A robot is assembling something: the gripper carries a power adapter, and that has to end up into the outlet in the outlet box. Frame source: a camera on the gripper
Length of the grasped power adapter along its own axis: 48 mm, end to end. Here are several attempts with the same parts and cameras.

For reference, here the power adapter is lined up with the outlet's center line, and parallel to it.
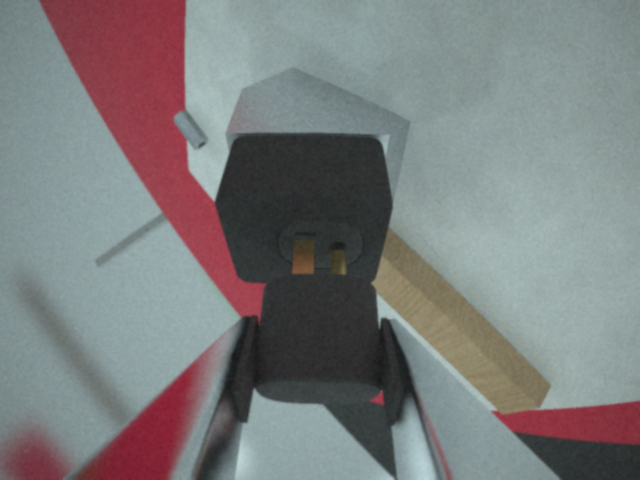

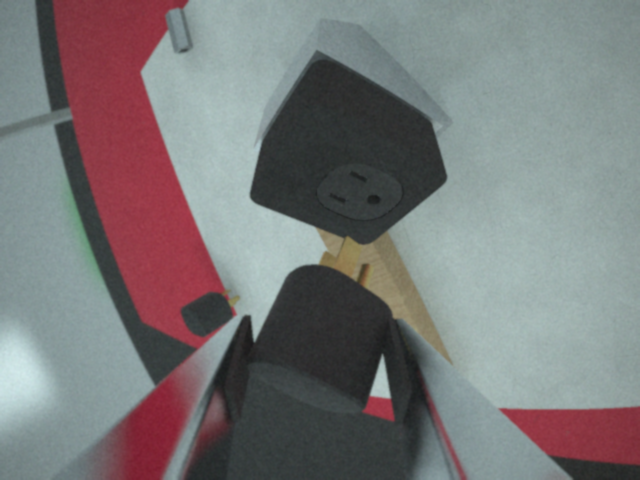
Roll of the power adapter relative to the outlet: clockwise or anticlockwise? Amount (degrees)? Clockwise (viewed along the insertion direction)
Clockwise, 2 deg
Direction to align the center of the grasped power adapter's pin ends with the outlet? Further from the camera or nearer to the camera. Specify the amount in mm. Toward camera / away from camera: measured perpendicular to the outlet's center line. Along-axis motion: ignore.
Nearer, 9.5 mm
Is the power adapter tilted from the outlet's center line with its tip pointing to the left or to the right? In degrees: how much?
Right, 17 deg
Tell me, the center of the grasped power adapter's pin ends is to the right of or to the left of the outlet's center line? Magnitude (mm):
Left, 2.4 mm
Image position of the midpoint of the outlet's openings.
(359, 194)
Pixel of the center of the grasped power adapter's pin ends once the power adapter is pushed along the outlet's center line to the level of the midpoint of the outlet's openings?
(353, 212)

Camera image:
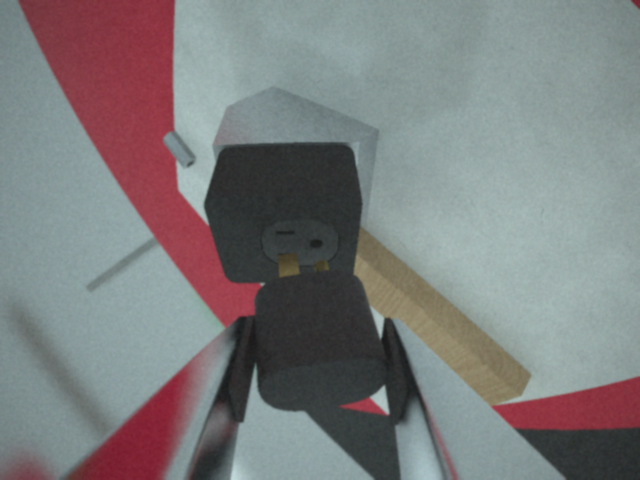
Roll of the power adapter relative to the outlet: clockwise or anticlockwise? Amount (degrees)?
Anticlockwise, 3 deg
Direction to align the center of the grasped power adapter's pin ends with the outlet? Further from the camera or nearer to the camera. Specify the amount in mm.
Further, 1.7 mm
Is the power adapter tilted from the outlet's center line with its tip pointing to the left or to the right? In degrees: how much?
Left, 6 deg
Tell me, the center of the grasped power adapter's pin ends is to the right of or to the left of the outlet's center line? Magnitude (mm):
Right, 1.5 mm
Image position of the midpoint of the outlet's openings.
(300, 244)
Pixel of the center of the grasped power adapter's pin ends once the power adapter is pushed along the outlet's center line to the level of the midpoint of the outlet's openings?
(304, 241)

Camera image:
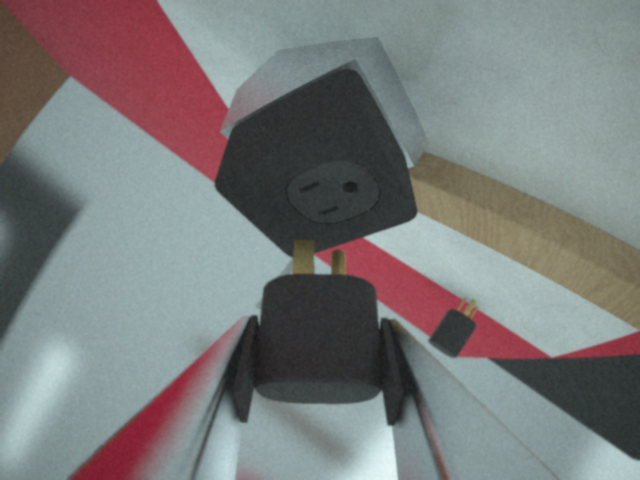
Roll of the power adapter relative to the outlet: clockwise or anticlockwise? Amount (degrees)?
Clockwise, 31 deg
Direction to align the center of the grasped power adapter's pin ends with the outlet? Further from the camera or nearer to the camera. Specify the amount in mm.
Nearer, 15.7 mm
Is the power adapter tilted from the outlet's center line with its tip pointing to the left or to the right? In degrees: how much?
0 deg
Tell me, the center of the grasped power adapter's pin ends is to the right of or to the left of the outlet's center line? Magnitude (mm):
Left, 4.2 mm
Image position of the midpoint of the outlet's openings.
(333, 194)
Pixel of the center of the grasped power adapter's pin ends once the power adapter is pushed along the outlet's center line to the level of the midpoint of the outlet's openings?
(320, 226)

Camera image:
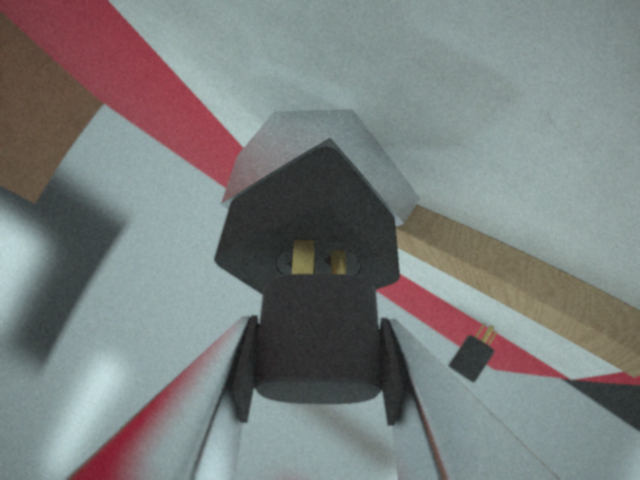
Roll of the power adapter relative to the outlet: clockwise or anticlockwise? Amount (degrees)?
Clockwise, 37 deg
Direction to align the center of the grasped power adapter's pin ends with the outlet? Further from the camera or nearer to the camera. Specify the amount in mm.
Further, 9.0 mm
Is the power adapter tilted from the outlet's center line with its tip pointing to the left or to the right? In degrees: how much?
Left, 2 deg
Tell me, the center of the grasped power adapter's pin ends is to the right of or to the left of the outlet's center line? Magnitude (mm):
Right, 0.5 mm
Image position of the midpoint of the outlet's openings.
(318, 266)
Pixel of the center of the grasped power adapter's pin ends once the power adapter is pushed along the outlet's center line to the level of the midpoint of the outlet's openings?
(320, 251)

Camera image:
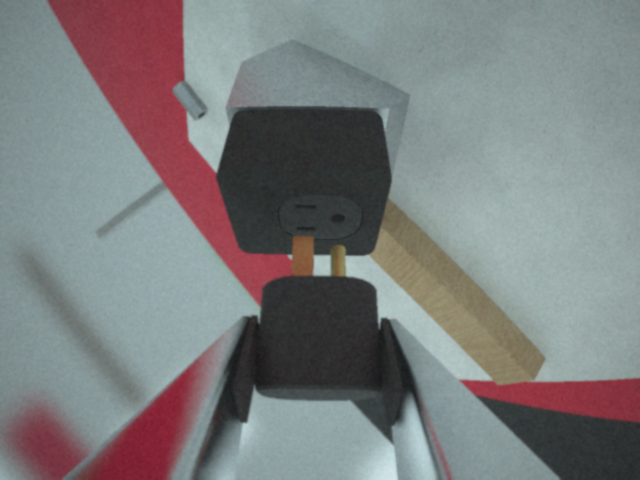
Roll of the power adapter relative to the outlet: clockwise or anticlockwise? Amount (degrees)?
0 deg
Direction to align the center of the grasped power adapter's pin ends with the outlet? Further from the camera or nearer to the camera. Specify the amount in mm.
Nearer, 0.1 mm
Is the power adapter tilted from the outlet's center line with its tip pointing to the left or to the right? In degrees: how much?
0 deg
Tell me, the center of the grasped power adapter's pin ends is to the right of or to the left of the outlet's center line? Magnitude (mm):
Left, 0.1 mm
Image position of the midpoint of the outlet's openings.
(320, 218)
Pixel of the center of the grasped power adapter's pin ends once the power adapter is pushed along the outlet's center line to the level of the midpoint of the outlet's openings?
(320, 219)

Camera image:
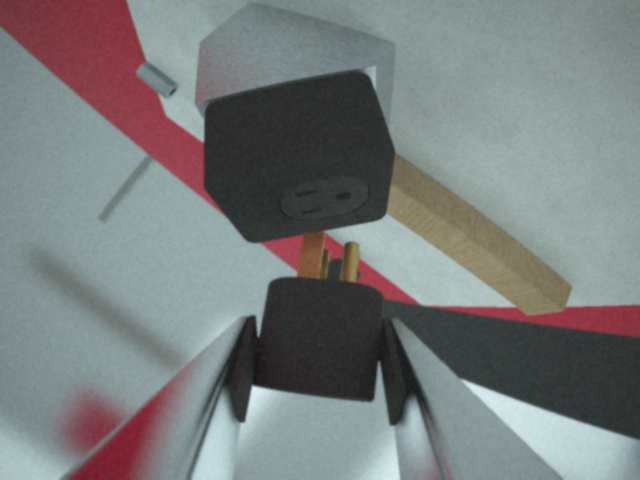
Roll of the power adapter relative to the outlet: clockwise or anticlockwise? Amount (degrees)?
Anticlockwise, 2 deg
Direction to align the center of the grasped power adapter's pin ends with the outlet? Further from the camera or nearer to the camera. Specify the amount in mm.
Nearer, 4.9 mm
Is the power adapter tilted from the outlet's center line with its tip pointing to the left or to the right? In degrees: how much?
Right, 16 deg
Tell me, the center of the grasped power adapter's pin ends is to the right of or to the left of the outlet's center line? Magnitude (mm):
Right, 0.2 mm
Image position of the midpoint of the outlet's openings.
(324, 200)
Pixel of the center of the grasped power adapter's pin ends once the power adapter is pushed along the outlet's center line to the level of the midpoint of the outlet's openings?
(326, 206)

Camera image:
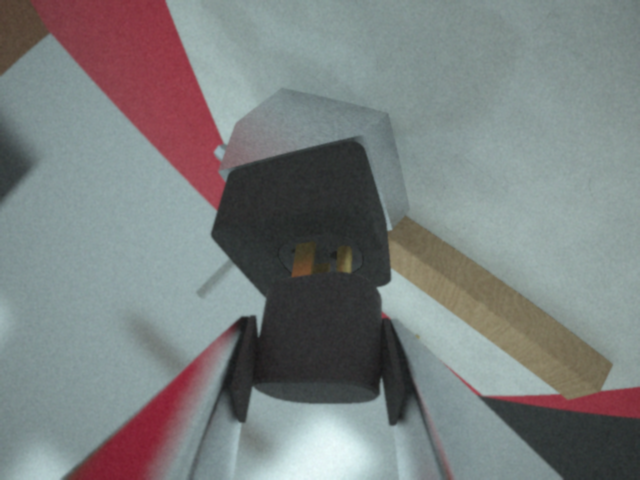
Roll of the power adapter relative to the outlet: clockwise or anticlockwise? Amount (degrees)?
Anticlockwise, 5 deg
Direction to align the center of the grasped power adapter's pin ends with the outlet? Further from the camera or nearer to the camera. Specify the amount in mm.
Further, 6.1 mm
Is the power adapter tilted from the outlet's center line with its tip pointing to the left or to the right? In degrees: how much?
Right, 3 deg
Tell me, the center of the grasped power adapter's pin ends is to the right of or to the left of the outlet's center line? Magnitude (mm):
Right, 2.4 mm
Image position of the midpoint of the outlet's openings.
(320, 258)
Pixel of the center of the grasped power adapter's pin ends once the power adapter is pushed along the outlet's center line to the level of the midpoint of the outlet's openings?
(328, 248)
